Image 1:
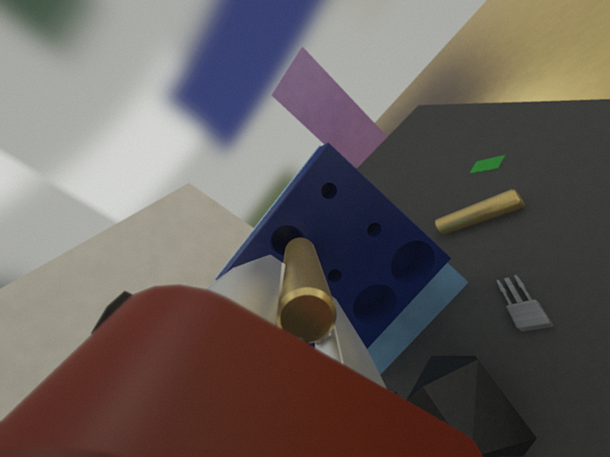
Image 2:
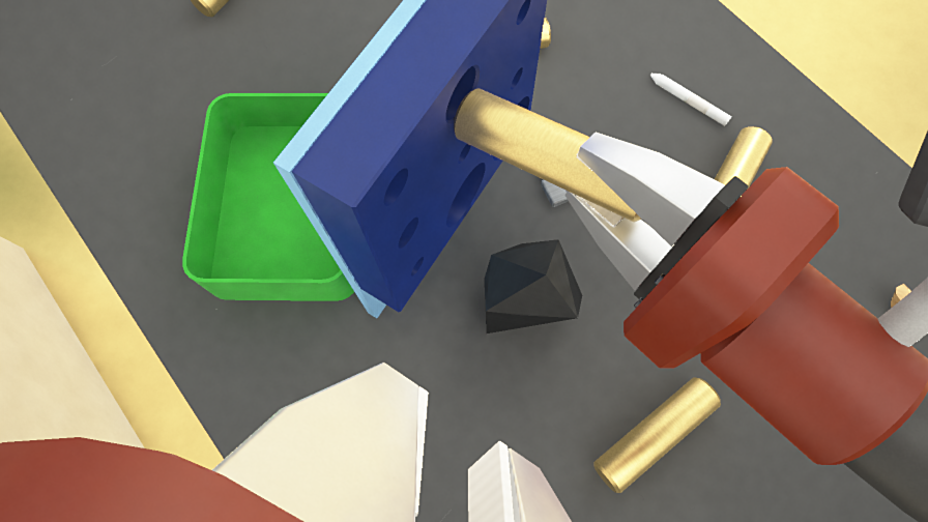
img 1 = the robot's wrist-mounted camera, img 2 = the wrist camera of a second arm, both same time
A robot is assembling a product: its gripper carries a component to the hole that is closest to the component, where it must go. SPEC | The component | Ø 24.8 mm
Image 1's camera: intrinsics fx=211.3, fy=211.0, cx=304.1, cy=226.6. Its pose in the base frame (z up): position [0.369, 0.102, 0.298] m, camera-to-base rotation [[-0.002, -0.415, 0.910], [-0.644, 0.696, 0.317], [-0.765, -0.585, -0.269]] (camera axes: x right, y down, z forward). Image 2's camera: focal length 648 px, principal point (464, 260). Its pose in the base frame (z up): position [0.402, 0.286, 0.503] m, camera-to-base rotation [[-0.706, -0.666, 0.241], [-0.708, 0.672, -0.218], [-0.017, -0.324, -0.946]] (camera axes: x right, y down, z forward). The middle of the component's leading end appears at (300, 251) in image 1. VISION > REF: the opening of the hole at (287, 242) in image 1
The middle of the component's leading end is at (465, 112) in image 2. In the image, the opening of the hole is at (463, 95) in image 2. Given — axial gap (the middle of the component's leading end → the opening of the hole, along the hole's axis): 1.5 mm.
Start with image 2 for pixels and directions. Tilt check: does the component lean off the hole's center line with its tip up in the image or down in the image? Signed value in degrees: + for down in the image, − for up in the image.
+3
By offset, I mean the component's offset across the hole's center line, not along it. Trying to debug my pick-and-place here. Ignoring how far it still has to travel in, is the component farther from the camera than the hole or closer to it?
Farther
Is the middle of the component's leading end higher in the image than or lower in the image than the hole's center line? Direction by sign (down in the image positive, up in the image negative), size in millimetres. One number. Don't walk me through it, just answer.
+6.3
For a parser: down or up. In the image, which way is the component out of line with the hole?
down
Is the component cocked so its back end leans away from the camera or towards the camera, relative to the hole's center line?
Towards
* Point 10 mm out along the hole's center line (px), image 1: (288, 246)
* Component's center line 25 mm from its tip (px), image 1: (301, 261)
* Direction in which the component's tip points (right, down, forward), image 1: [-0.05, -0.17, 0.98]
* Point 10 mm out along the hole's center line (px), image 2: (482, 105)
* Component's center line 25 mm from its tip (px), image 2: (512, 134)
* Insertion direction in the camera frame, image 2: [-0.85, -0.50, 0.19]
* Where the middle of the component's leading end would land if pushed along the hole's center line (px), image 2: (463, 111)
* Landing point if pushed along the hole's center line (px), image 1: (299, 251)
